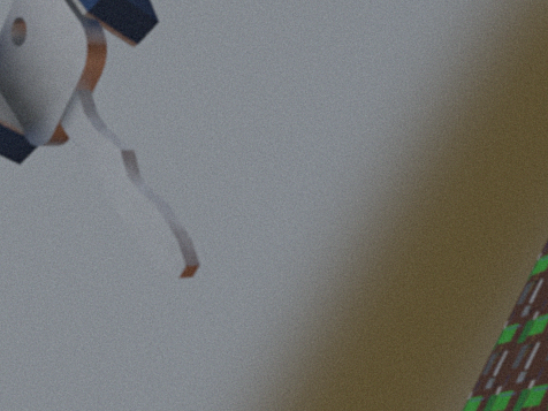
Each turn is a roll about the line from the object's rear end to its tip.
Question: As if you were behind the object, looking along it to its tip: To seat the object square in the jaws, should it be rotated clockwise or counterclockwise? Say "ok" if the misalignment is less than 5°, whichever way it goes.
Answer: counterclockwise
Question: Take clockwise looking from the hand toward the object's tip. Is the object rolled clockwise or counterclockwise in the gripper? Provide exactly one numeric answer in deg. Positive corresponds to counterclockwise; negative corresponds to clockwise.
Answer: -24
